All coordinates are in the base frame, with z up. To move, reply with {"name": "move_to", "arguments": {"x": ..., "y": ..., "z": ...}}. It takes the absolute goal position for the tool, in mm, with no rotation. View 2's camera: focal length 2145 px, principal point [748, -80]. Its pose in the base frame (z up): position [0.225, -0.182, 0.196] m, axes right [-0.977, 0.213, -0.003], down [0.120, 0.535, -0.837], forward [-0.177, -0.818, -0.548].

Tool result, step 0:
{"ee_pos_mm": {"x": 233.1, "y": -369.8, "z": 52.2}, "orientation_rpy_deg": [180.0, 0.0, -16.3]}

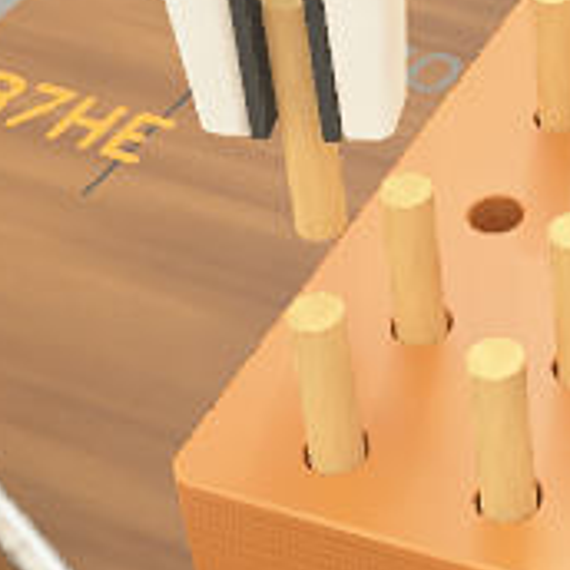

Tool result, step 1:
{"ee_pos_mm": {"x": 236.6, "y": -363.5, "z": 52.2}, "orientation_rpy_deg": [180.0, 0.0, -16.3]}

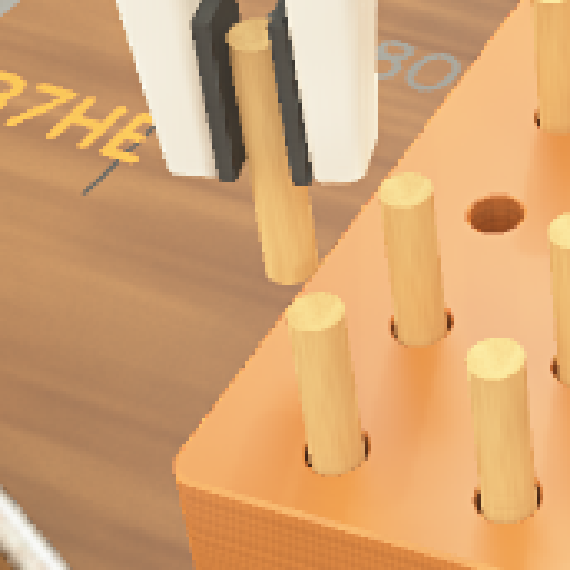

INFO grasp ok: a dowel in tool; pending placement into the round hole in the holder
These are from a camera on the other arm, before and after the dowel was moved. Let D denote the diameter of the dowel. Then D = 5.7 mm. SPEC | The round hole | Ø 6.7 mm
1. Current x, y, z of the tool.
{"x": 236.6, "y": -363.5, "z": 52.2}
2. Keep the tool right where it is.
{"name": "move_to", "arguments": {"x": 236.6, "y": -363.5, "z": 52.2}}
